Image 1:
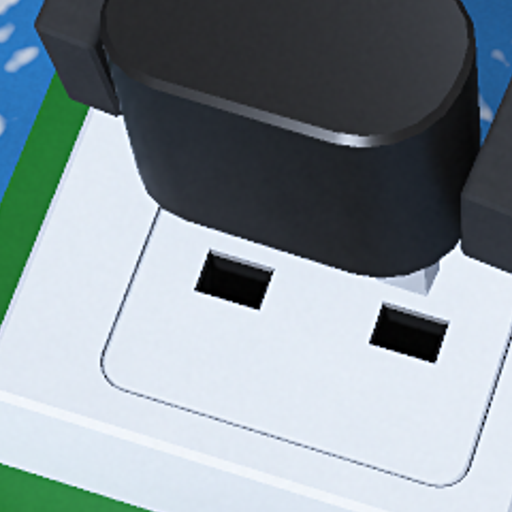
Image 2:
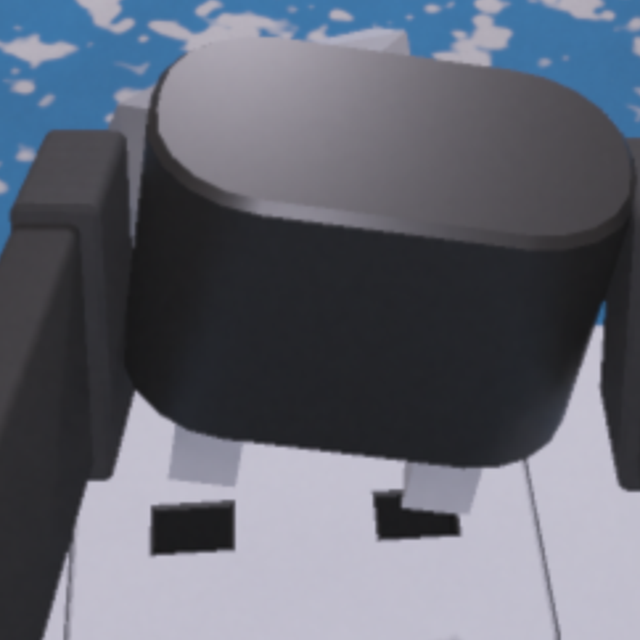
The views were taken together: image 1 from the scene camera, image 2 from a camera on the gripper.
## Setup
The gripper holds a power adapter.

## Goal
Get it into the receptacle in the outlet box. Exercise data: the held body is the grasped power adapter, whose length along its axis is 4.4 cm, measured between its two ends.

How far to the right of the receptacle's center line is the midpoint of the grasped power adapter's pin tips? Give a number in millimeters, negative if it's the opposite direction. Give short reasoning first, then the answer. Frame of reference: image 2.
Tip at (319, 483), receptacle at (305, 520)
Gap along the axis ≈ 8.8 mm
Pushed straight in, it lands at (320, 541)
Its miss has a component of 15.2 px to the right
Scale that way ≈ 10.25 px/mm
Offset = 15.2 / 10.25 = 1.5 mm
Final answer: 1.5

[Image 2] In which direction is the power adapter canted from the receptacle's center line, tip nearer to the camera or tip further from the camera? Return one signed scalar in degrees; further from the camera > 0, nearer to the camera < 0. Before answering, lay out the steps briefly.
If it were straight, the power adapter would be seen about 38° from end-on
It's seen about 39° from end-on
Its top leans 39 - 38 = 1° further from the camera, so its tip points nearer to the camera
Final answer: -1

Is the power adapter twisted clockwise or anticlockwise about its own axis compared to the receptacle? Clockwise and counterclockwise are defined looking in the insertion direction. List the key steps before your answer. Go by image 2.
Across its tip, its midline runs from (169, 465) to (467, 501)
Matched to the receptacle, that would run from (168, 477) to (466, 489)
So it's rolled about 6° clockwise
Final answer: clockwise

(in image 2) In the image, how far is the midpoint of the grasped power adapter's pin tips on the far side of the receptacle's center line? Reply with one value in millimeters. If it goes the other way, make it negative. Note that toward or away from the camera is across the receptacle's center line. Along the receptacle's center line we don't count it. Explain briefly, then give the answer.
Image 2: tip at (319, 483), receptacle at (305, 520)
Image 1: tip at (321, 249), receptacle at (321, 305)
Let g be the gap along the axis, d the offset away from image 2's camera, and s the offset to the right in image 2
s ≈ 1.5 mm
In image 2 it looks 3.3 mm out along the axis: 0.6 g + 0.8 d - 0.01 s = 3.3
In image 1 it looks 6.6 mm out along the axis: 0.46 g - 0.87 d + 0.19 s = 6.6
Solving: g = 8.9 mm, d = -2.5 mm
Final answer: -2.5

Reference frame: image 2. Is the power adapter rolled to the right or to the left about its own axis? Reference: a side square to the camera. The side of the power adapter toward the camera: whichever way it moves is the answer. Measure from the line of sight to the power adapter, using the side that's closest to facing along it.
right

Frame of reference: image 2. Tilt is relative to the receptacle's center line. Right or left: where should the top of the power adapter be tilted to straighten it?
left
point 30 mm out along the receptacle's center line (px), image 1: (338, 179)
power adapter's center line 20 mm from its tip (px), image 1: (305, 154)
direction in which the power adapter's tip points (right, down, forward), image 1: [0.15, 0.41, 0.90]
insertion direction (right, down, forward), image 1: [0.00, 0.37, 0.93]
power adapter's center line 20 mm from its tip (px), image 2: (351, 336)
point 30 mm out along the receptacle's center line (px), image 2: (298, 306)
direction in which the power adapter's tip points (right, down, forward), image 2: [-0.15, 0.80, 0.58]
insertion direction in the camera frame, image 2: [0.00, 0.80, 0.60]
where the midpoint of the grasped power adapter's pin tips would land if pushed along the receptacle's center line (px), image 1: (316, 284)

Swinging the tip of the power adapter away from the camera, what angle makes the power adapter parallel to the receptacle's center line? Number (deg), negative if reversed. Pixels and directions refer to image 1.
2
